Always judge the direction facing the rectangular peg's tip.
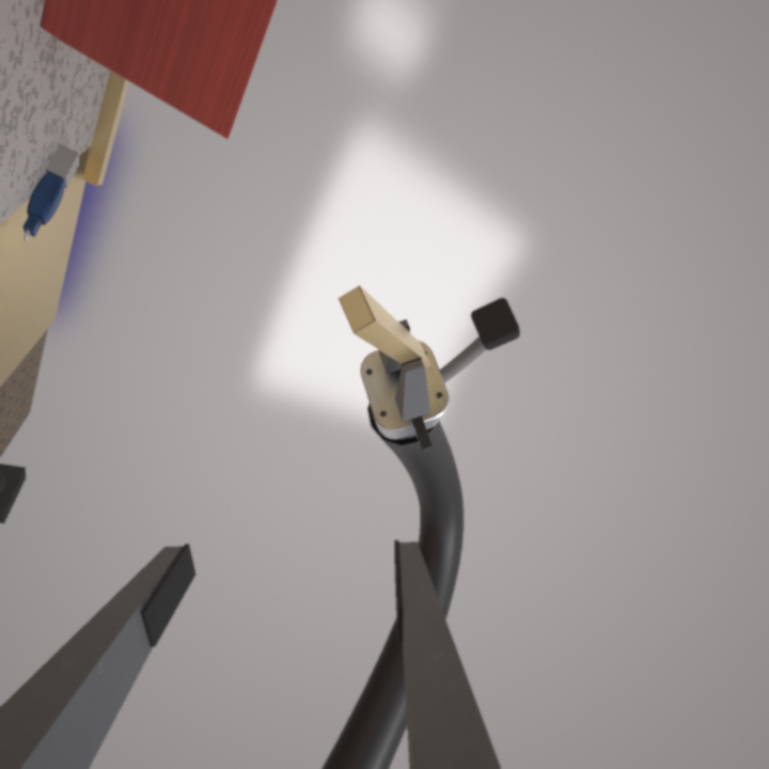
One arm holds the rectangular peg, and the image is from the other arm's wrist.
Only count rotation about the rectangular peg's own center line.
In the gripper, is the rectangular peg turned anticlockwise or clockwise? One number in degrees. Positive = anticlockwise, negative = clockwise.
5
